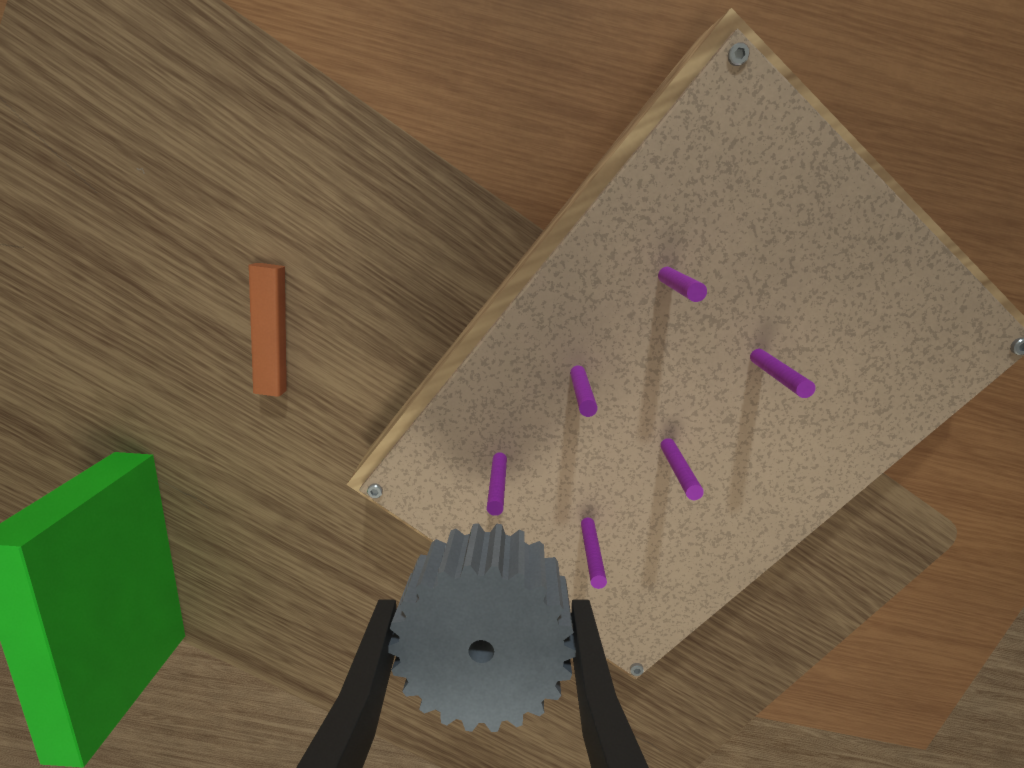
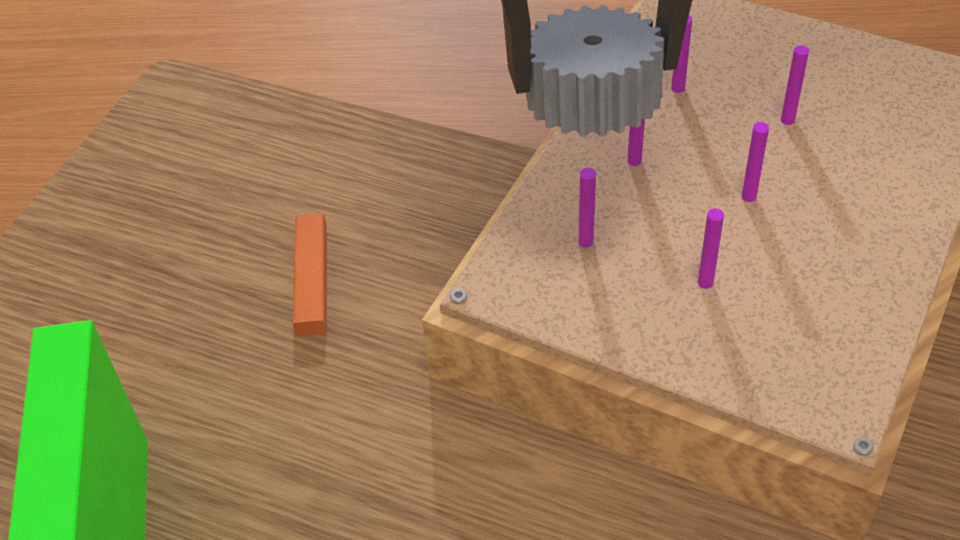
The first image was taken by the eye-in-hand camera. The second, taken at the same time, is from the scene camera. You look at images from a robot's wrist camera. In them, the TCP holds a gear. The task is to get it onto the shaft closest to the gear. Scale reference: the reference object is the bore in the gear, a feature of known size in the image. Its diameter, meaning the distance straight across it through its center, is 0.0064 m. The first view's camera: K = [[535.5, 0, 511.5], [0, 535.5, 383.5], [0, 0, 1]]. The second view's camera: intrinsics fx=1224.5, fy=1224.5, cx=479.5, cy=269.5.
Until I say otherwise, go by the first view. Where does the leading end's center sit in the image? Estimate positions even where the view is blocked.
(487, 598)
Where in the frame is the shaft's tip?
(495, 508)
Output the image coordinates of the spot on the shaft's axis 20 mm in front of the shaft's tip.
(491, 542)
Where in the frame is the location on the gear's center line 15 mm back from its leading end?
(483, 631)
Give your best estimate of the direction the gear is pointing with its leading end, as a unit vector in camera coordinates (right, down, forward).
[0.02, -0.19, 0.98]
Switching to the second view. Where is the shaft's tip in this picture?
(588, 173)
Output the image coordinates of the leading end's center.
(593, 97)
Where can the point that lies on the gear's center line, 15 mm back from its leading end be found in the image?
(593, 60)
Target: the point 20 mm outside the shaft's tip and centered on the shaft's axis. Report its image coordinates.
(589, 133)
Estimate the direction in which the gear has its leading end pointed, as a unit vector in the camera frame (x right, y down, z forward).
[0.08, 0.75, 0.66]
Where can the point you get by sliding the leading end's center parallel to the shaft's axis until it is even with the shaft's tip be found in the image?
(591, 180)
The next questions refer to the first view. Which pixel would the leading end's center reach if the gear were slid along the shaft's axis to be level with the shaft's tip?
(495, 518)
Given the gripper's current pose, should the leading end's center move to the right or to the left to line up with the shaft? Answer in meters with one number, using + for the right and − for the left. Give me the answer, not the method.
-0.0004
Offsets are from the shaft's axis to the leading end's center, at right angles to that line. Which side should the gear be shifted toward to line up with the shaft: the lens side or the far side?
the lens side
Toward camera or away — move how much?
4.0 mm toward the camera.
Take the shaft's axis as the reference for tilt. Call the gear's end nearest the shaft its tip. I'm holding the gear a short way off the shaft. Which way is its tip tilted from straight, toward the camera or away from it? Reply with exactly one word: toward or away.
away
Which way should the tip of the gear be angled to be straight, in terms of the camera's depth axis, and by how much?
Toward the camera, 8°
